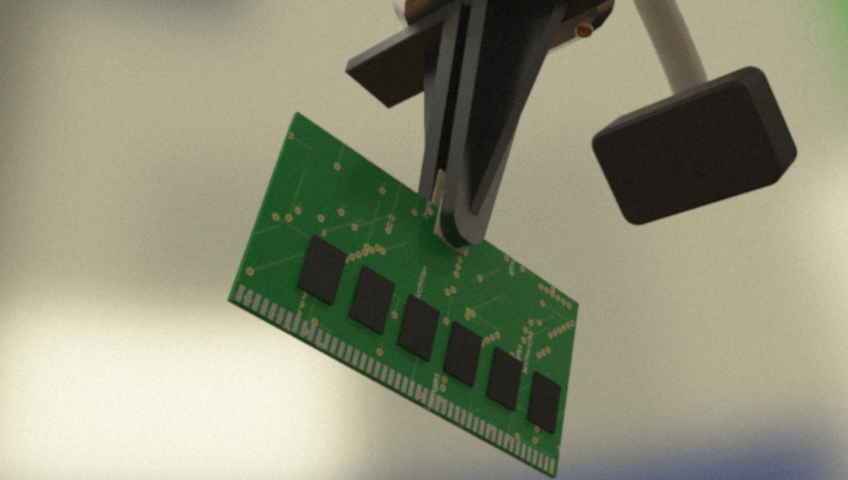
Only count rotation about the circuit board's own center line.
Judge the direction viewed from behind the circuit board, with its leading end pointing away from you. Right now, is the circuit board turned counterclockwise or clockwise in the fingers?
Clockwise
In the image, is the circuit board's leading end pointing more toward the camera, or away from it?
Toward
